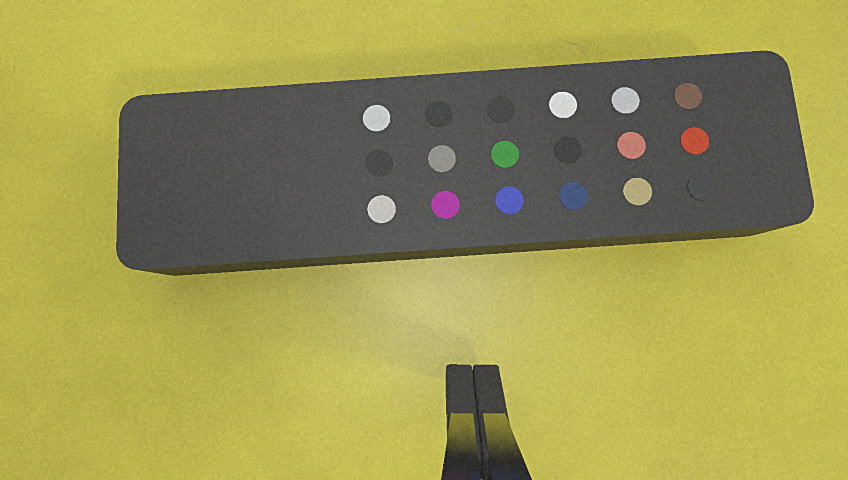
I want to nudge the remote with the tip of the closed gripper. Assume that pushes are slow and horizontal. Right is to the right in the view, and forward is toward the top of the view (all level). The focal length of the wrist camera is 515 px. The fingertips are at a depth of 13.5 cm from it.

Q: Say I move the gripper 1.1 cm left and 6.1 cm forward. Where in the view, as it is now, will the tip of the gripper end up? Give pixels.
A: (428, 154)

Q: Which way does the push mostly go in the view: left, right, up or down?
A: up

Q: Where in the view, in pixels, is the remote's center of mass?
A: (456, 168)

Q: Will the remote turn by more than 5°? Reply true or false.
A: true

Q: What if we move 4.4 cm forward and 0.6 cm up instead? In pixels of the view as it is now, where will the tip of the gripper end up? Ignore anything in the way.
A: (471, 207)
